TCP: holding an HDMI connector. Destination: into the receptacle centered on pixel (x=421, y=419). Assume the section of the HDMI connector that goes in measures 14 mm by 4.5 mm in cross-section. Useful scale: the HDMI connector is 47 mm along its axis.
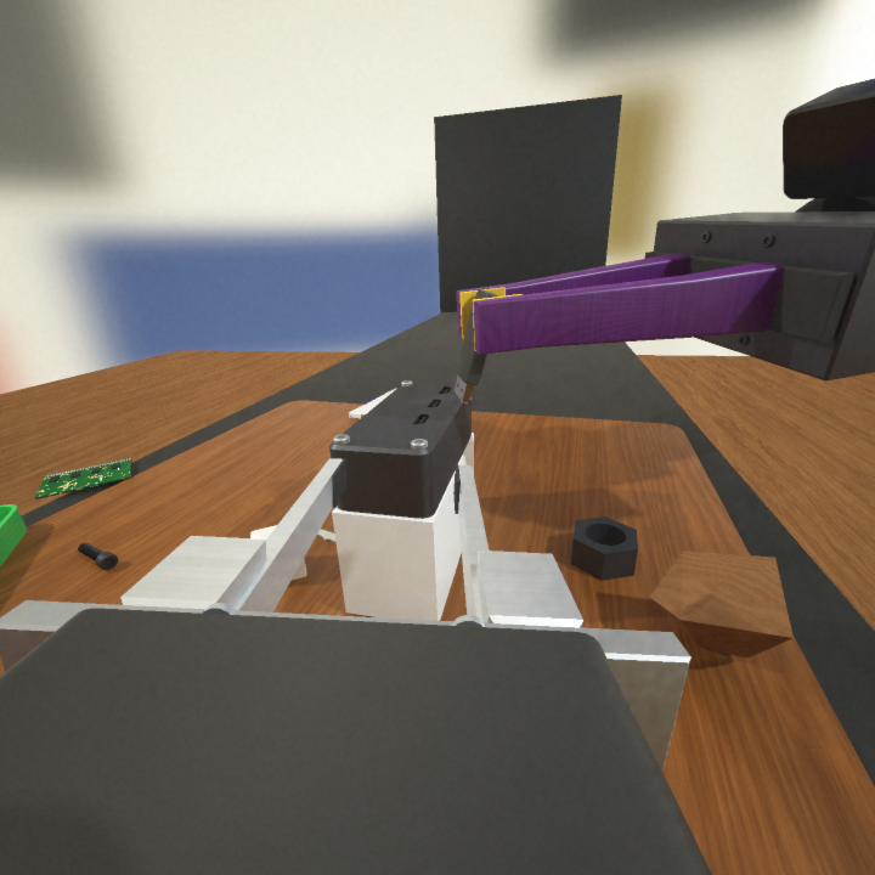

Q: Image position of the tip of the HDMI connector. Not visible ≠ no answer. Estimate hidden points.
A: (462, 397)
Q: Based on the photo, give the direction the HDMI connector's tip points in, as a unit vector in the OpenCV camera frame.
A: [-0.21, 0.89, 0.40]
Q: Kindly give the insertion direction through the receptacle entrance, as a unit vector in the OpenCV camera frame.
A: [0.04, 0.93, 0.37]
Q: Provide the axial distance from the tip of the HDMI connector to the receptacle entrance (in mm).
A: 11.2
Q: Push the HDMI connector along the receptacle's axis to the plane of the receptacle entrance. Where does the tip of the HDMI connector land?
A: (462, 420)
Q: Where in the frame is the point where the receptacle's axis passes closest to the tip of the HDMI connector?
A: (420, 396)
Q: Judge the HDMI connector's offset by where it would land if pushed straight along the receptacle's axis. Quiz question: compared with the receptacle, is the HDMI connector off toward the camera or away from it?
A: Toward it
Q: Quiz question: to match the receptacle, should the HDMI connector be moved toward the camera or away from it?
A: Away from it
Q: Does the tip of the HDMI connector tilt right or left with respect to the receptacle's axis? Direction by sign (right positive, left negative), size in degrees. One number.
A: -14
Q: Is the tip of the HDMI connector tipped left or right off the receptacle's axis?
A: left
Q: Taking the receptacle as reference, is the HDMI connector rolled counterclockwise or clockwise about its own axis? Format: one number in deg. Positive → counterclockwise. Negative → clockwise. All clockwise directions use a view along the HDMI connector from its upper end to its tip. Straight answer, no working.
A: 27
